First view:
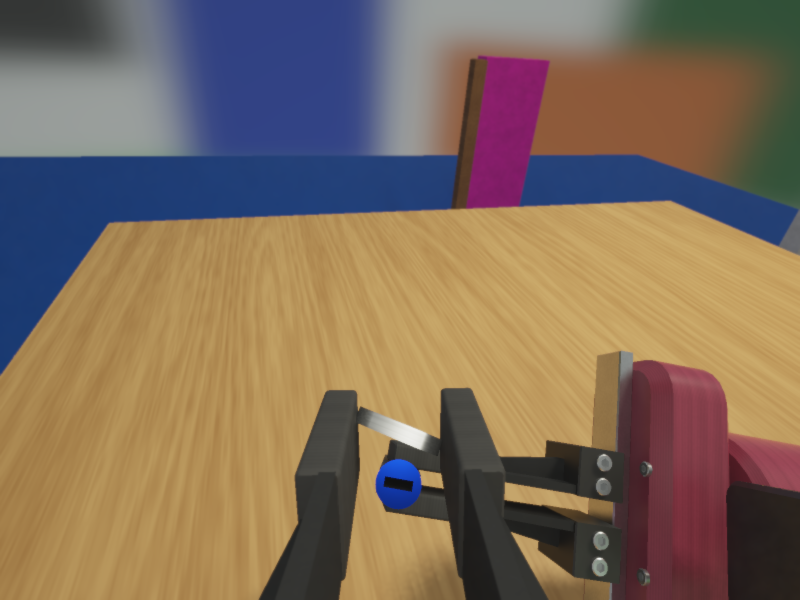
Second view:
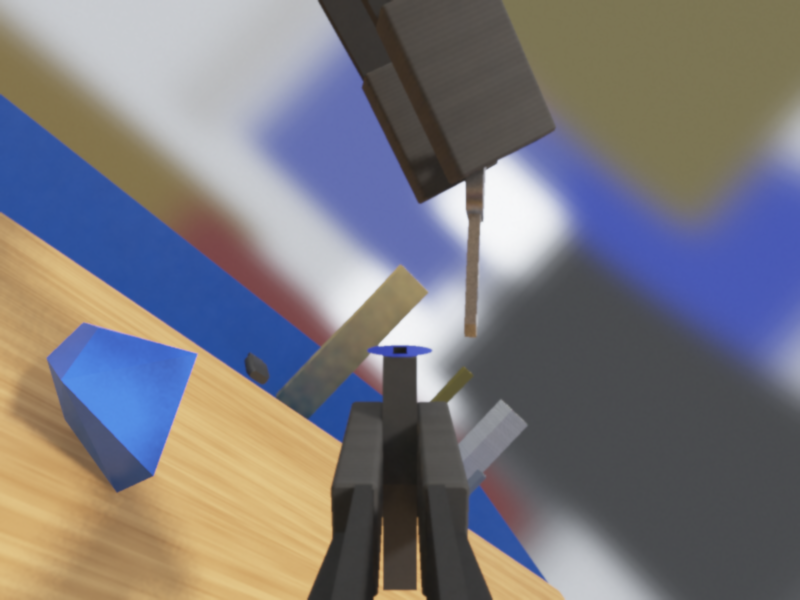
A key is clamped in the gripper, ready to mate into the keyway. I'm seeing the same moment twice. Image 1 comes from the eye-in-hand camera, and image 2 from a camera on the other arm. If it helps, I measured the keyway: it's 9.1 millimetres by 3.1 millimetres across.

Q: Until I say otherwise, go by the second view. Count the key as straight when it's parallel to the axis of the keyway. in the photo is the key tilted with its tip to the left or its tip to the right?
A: left
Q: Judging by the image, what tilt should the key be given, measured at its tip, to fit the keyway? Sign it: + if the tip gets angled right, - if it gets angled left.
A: 2°
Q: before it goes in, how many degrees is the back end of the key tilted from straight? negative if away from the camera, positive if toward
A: -4°
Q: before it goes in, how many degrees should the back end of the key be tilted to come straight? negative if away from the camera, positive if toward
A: +4°
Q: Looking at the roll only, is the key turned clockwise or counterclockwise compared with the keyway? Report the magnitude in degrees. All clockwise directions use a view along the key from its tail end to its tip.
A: 12° clockwise
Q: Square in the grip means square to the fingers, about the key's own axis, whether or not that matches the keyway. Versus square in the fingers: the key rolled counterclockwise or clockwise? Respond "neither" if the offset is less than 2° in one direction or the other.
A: Clockwise
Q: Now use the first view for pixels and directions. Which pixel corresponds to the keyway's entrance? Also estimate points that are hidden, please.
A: (398, 484)
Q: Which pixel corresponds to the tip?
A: (407, 433)
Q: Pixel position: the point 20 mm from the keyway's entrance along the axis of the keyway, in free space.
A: (398, 495)
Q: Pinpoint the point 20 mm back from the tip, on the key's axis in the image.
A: (403, 432)
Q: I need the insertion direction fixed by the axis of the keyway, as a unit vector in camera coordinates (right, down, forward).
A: [0.00, 0.26, 0.97]
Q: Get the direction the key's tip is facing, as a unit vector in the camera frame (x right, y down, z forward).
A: [0.07, 0.31, 0.95]
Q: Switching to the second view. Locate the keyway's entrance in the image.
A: (400, 350)
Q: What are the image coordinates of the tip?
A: (470, 336)
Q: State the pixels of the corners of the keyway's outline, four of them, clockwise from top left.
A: (393, 346), (406, 346), (407, 354), (392, 354)
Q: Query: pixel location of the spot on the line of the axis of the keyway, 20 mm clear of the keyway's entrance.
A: (400, 259)
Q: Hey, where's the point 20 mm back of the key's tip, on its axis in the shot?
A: (474, 246)
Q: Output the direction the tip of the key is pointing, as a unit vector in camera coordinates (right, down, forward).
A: [-0.04, 1.00, -0.01]
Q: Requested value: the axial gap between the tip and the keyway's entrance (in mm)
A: 3.0
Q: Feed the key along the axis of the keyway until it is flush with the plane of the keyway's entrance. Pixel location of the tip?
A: (470, 350)
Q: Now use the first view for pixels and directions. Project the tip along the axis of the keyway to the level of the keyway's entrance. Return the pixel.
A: (407, 433)
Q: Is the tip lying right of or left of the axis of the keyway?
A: Right
